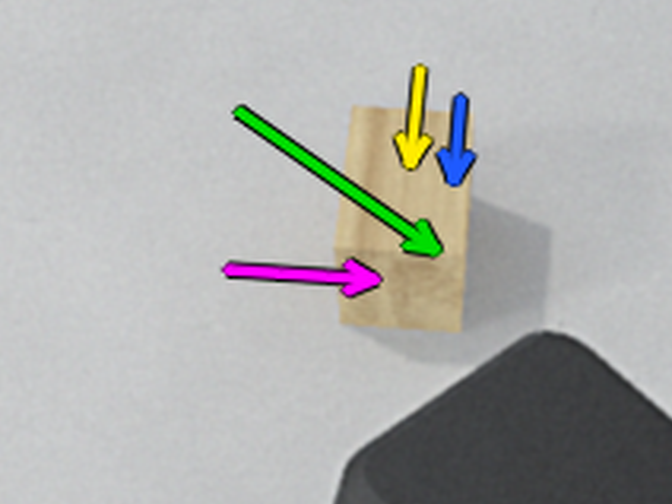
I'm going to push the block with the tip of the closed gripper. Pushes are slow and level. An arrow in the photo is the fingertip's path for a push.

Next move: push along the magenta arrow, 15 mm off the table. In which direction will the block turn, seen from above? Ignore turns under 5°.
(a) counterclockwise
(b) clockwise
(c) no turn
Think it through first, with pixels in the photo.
The push goes from (229, 269) to (373, 279).
In the photo, it goes mostly right.
The center of mass is at (406, 219).
The push's line passes below the center of mass.
Pushing right, below the center of mass, turns it counterclockwise.
Answer: a
